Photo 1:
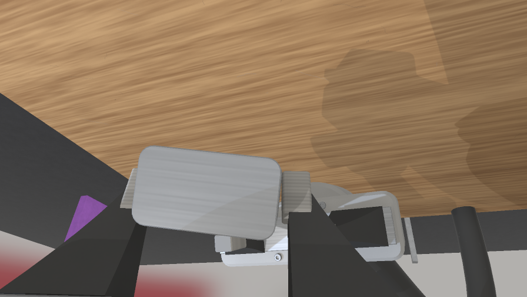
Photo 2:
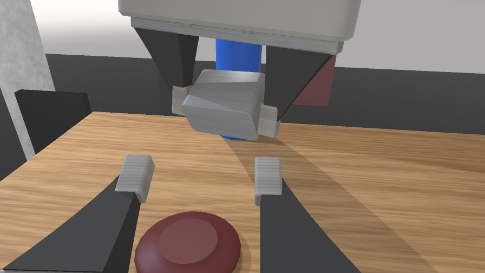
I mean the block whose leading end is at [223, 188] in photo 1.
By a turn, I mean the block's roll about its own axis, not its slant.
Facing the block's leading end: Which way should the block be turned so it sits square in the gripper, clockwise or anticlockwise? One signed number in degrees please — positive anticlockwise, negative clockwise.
-5.2
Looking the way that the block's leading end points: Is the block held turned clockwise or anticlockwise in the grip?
Clockwise
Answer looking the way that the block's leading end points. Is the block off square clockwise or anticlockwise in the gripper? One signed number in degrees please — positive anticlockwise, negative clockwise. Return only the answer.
-5.2
